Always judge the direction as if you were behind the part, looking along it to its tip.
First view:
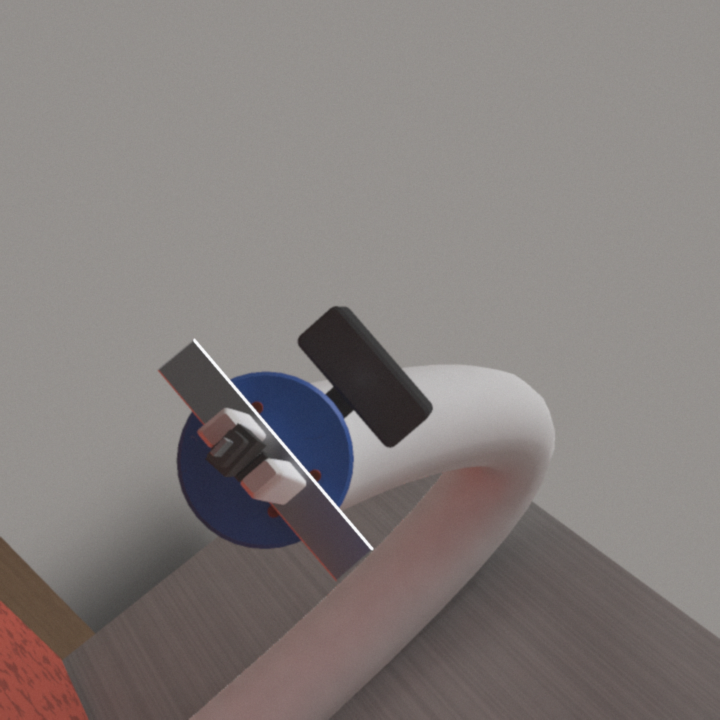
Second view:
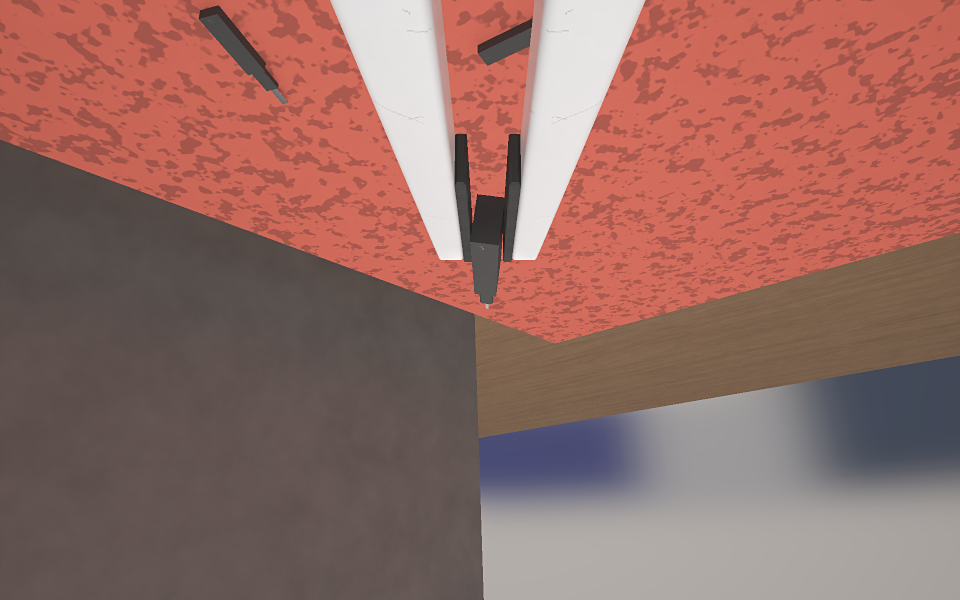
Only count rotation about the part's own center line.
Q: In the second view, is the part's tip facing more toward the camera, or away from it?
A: away
